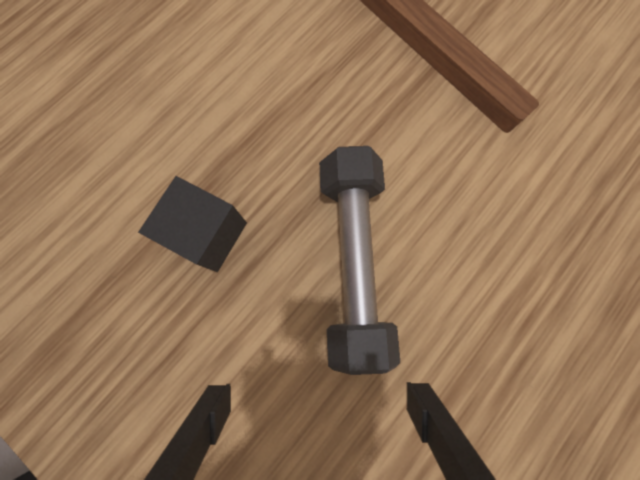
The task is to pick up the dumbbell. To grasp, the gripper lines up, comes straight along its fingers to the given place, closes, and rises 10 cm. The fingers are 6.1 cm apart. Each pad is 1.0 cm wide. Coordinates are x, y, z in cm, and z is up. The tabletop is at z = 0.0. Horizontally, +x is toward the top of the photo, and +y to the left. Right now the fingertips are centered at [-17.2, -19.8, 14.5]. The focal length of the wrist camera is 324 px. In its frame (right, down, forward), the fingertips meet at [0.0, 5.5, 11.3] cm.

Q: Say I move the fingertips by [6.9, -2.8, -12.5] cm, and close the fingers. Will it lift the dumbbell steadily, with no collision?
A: Yes.

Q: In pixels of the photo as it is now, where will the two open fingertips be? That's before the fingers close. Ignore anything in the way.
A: [315, 257] and [394, 256]

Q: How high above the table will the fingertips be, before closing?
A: 2.0 cm
